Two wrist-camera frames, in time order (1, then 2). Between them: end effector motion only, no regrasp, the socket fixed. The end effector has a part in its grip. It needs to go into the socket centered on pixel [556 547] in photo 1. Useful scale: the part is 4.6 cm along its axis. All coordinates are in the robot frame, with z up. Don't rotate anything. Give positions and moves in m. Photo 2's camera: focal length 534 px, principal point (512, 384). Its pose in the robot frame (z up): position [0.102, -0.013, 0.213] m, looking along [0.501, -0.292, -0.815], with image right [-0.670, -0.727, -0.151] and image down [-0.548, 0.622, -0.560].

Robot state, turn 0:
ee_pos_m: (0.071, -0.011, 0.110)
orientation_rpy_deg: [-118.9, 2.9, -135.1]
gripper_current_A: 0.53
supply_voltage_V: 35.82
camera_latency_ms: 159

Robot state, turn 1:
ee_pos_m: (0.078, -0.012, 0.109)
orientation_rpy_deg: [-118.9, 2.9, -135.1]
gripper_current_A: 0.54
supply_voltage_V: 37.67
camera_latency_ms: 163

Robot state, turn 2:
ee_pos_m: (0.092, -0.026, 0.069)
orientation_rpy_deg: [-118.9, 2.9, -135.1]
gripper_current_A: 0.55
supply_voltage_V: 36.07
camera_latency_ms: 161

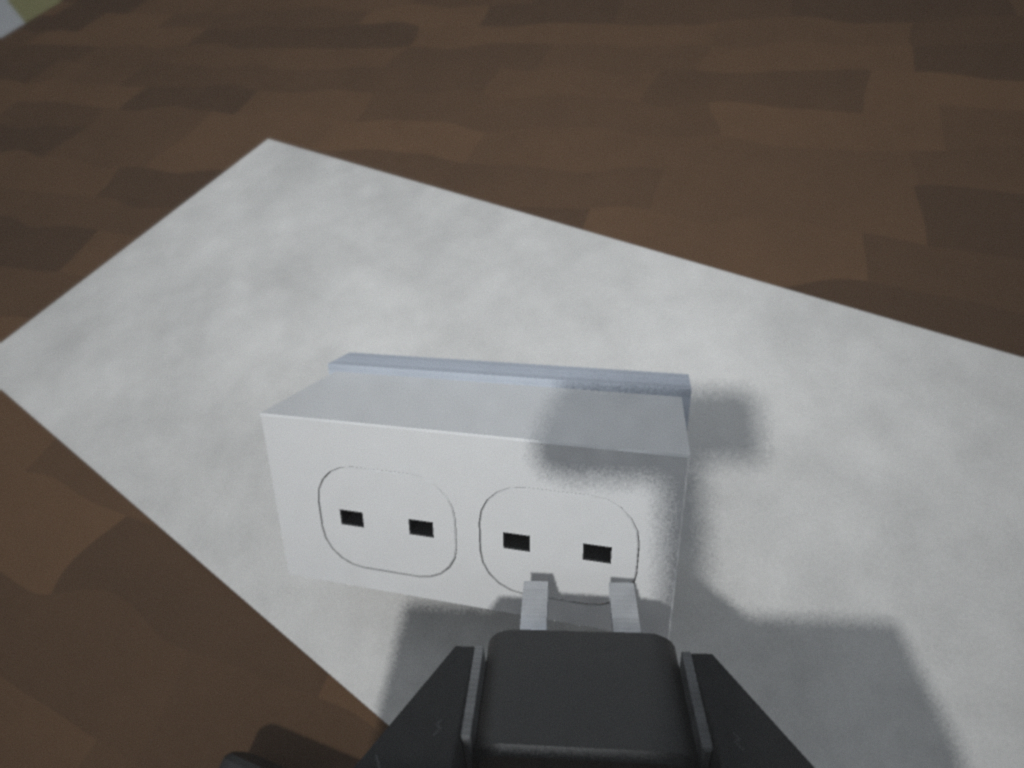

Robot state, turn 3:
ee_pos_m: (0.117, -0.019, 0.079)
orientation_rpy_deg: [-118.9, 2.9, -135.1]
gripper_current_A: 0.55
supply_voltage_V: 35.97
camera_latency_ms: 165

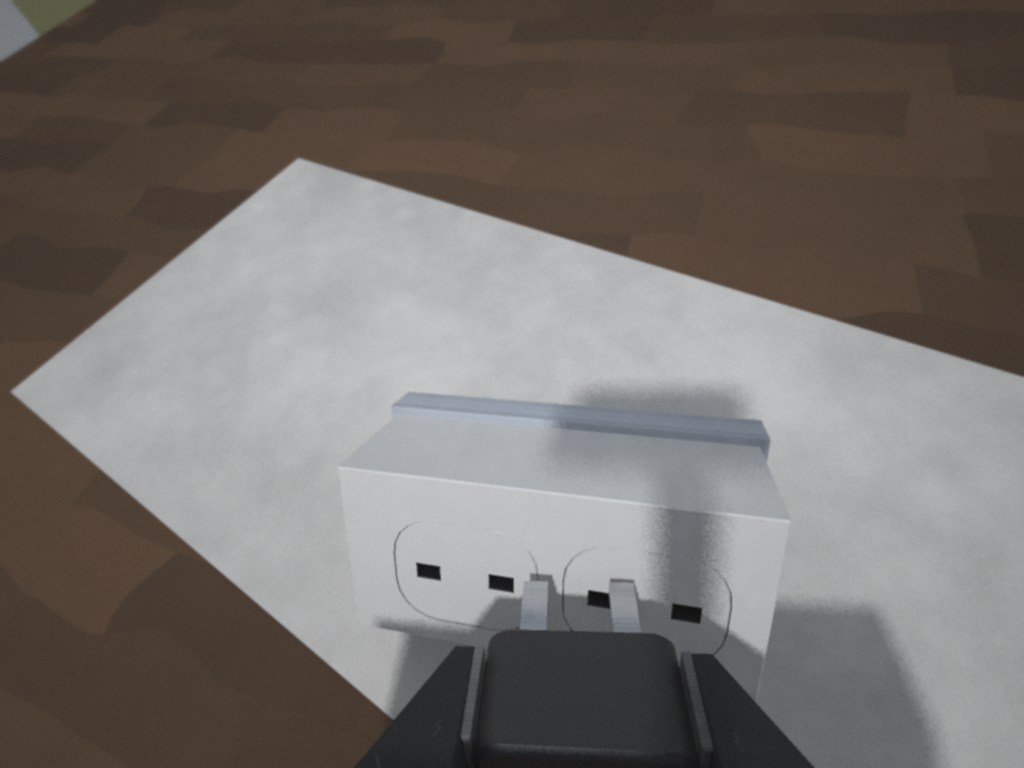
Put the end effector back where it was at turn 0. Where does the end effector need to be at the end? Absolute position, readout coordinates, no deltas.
(0.071, -0.011, 0.110)
